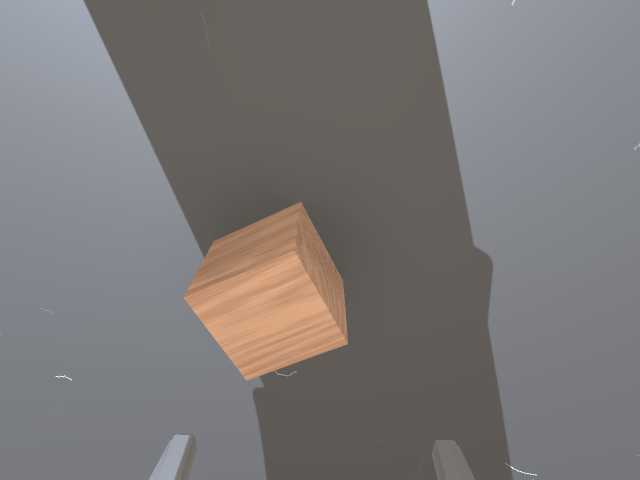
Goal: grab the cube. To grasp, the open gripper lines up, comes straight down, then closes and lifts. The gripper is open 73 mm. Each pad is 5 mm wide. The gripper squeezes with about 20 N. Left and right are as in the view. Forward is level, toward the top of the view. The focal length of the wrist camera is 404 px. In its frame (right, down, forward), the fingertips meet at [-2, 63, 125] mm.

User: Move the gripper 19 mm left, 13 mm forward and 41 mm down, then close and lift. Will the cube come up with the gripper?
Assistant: No.

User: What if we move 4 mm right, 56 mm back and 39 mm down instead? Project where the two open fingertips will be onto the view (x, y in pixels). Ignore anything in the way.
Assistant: [247, 447] and [406, 450]

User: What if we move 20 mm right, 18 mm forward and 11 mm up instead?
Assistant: [253, 433] and [527, 439]
